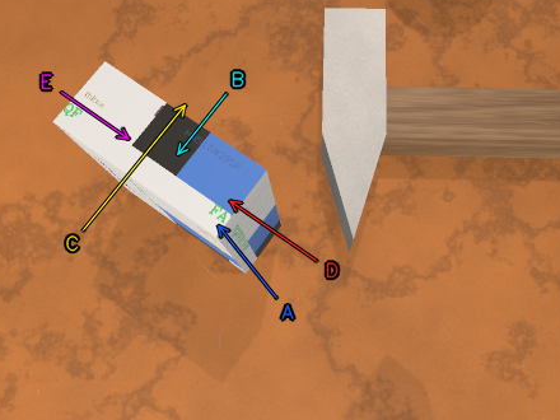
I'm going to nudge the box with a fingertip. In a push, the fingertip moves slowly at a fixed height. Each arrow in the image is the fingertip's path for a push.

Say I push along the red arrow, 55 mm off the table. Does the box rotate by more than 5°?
No.
